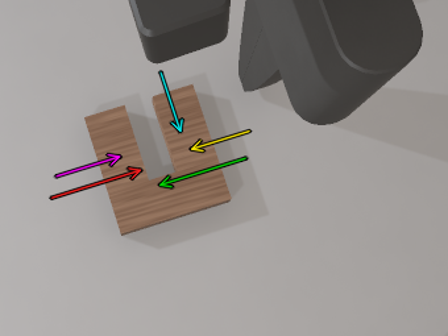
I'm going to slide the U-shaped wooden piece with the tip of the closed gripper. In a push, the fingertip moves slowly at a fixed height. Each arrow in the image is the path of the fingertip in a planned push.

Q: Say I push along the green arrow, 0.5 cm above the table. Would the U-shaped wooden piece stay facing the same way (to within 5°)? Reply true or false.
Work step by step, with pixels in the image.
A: The push goes from (245, 158) to (160, 184).
In the image, it goes mostly left.
The center of mass is at (158, 164).
The push's line passes below the center of mass.
Pushing left, below the center of mass, turns it clockwise.
Answer: false
